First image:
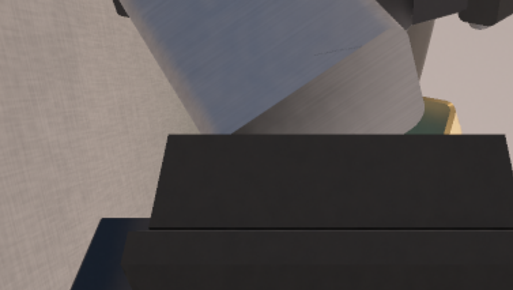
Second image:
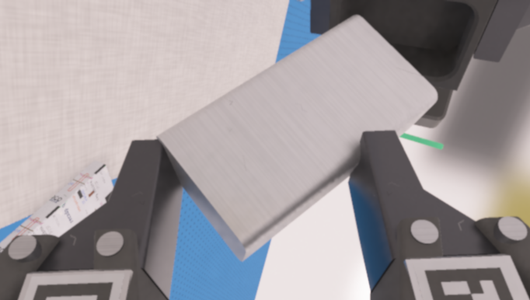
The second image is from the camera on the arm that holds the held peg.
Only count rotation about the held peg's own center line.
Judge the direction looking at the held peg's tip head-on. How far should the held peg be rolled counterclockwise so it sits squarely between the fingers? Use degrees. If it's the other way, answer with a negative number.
-12
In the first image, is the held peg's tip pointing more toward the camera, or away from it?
Toward
